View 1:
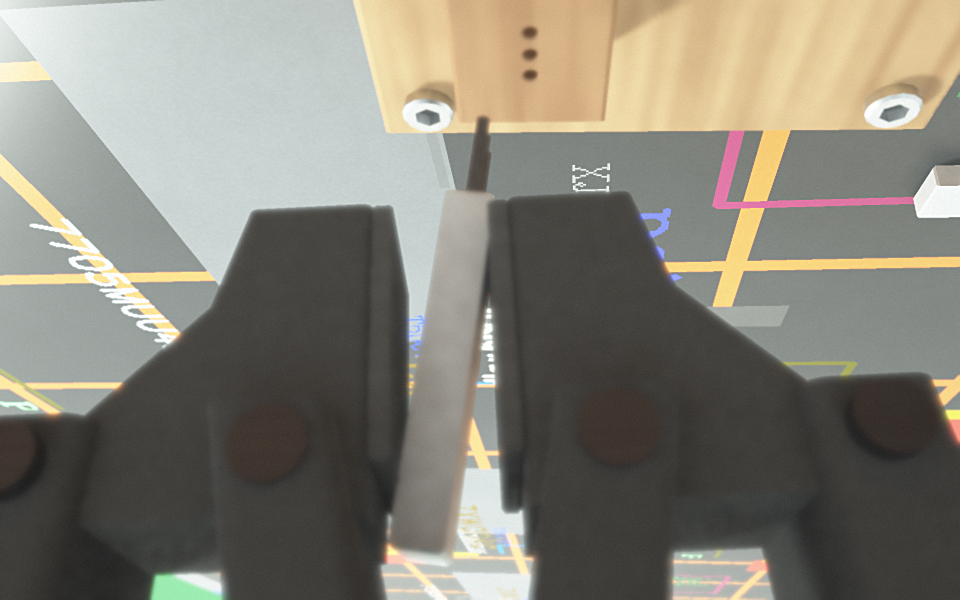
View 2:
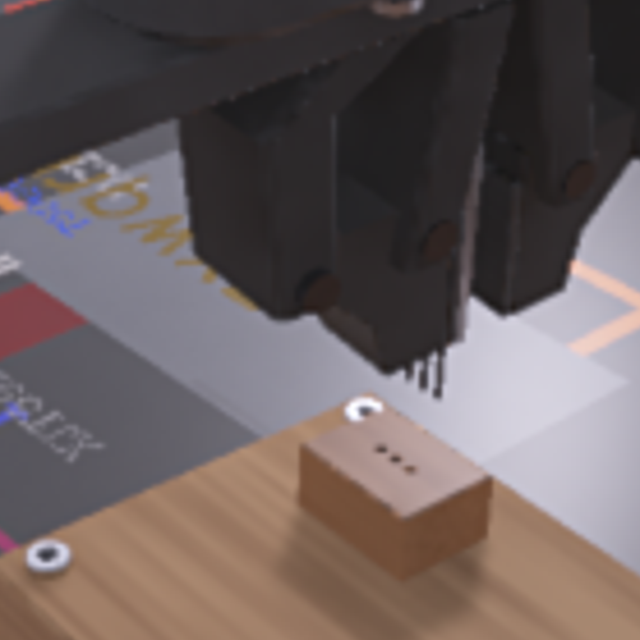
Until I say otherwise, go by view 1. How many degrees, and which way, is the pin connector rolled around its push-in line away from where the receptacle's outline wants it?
2° clockwise.
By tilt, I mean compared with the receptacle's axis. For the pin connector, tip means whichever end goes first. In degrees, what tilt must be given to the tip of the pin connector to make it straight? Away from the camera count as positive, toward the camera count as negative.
+5°
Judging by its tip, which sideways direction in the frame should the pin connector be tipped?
Left
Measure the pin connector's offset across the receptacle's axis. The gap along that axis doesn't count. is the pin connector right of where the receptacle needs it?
no
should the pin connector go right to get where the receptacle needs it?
yes
